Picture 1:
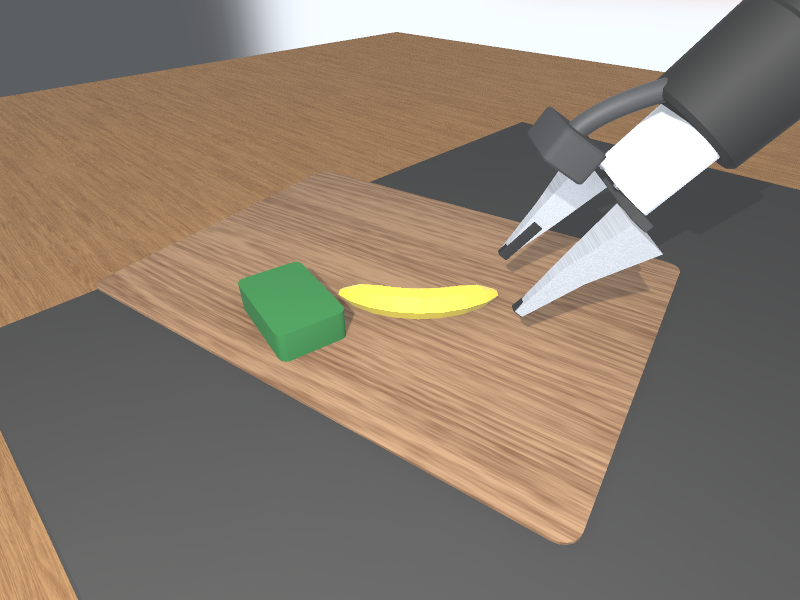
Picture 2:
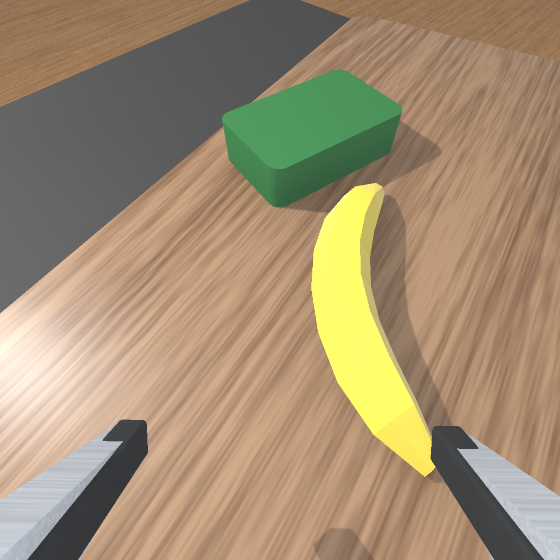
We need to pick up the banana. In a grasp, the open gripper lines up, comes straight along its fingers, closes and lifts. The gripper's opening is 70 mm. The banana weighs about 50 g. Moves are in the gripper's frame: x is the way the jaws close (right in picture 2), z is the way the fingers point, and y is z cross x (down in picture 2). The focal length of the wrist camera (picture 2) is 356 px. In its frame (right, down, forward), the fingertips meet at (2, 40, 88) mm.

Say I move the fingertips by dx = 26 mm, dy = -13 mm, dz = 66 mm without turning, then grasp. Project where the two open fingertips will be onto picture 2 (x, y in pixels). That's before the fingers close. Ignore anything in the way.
(267, 323) and (432, 325)

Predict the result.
It's held firmly, and lifts cleanly.

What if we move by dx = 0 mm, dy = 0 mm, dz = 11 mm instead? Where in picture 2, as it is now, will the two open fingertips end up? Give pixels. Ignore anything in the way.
(163, 414) and (414, 419)

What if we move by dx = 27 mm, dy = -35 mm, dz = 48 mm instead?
(267, 276) and (458, 278)

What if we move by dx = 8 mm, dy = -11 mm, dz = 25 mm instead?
(203, 359) and (426, 363)
